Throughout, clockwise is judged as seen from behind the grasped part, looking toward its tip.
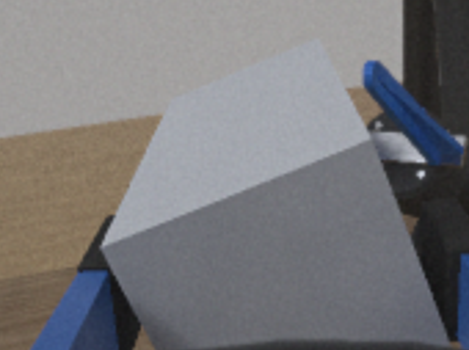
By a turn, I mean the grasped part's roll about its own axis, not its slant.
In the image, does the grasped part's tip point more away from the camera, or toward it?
Away
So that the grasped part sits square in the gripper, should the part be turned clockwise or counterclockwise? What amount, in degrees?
20° clockwise
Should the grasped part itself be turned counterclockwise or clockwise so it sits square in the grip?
Clockwise
